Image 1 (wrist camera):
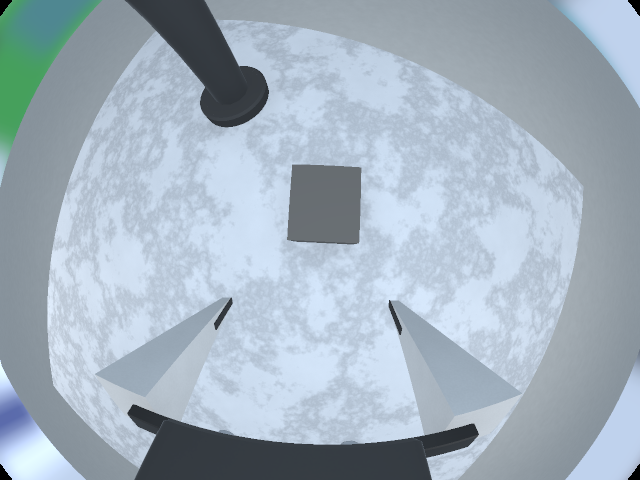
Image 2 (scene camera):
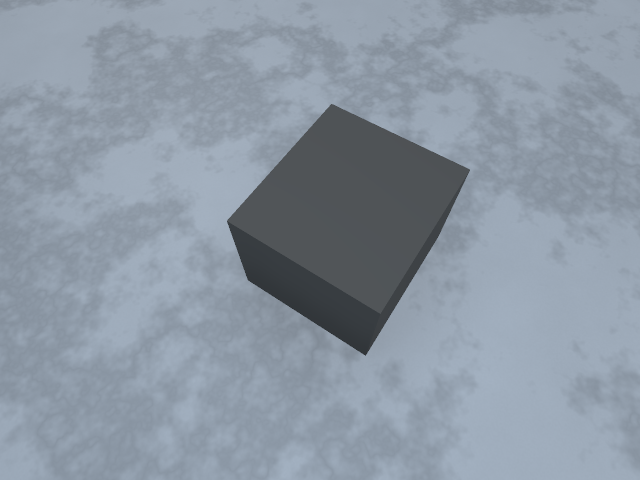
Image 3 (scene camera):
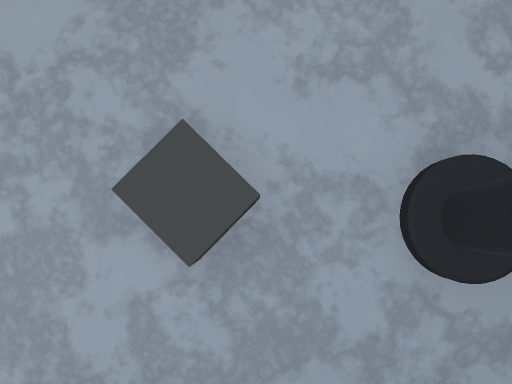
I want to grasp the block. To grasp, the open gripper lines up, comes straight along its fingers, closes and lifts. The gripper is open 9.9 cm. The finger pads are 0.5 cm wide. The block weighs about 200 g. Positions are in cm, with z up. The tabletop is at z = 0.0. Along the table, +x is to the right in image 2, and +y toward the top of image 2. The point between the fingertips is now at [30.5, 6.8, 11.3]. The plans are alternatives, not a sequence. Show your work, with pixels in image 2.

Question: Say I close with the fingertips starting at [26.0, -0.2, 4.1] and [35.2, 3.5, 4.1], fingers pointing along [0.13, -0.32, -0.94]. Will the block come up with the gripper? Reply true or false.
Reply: Open fingertips: [353, 235] and [573, 157]
Their height above the table: 4.1 cm
Way in: a finger hits the block at [347, 207].
Answer: false

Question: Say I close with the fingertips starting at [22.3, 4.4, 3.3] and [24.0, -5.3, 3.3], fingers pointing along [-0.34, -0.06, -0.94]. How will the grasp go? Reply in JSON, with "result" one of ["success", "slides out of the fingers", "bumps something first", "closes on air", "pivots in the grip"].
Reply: Open fingertips: [264, 153] and [297, 382]
Their height above the table: 3.3 cm
Way in: clear.
The fingers overlap it by 2.0 cm from their tips.
They meet a corner or a slope.
That's too steep for friction to hold.
Answer: {"result": "slides out of the fingers"}
